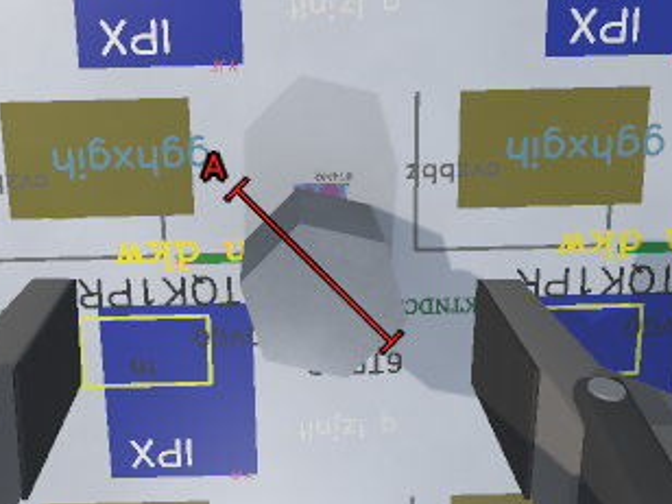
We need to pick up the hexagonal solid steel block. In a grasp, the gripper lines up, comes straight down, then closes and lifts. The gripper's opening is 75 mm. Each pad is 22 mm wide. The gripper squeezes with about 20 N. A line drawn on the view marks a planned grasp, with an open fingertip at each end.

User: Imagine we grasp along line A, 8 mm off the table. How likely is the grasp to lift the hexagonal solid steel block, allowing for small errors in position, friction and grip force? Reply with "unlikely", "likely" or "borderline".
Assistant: likely
